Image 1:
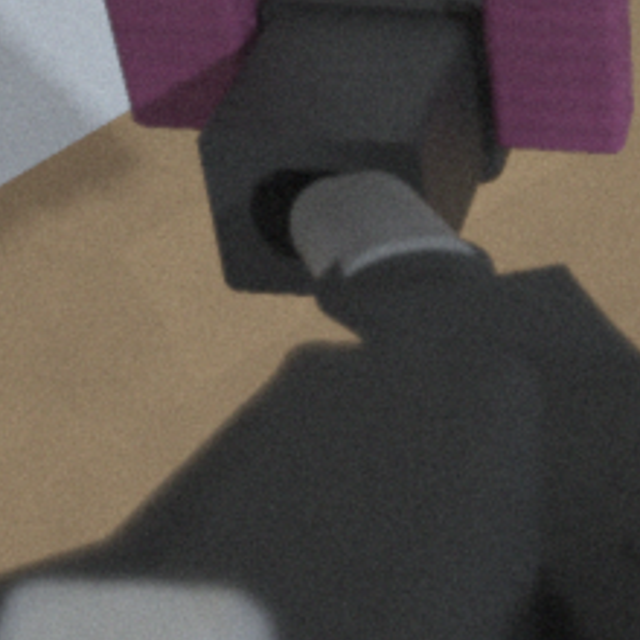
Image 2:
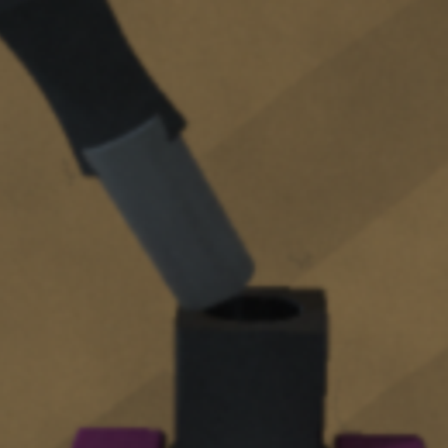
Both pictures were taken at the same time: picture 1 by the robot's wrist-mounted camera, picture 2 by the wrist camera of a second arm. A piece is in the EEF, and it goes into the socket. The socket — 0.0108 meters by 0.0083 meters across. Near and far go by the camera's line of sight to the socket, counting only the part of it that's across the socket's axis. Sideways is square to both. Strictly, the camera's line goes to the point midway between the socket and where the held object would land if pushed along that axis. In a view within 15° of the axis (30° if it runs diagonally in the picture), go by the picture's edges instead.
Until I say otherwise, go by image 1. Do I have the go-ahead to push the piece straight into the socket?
Not yet. Tilt the piece's back end 14 degrees left and 29 degrees away from the camera, pivoting on its tip. Twist it 3 degrees clockwise, as seen from its back end. Shift the piece 2 mm left and 4 mm away from the camera. Then guide it straight in.
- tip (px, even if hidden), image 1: (354, 220)
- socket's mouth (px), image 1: (319, 220)
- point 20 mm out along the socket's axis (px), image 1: (243, 377)
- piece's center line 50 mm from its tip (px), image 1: (527, 429)
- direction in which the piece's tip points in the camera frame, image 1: [-0.38, -0.33, 0.86]
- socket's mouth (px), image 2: (252, 307)
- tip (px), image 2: (216, 283)
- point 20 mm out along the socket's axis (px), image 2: (256, 126)
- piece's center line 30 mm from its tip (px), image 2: (76, 53)
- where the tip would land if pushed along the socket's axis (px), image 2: (216, 314)
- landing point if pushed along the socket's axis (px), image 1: (366, 195)
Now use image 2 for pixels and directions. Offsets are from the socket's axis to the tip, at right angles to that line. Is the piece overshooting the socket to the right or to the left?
left
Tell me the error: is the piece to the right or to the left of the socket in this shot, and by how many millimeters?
To the left, 4 millimeters
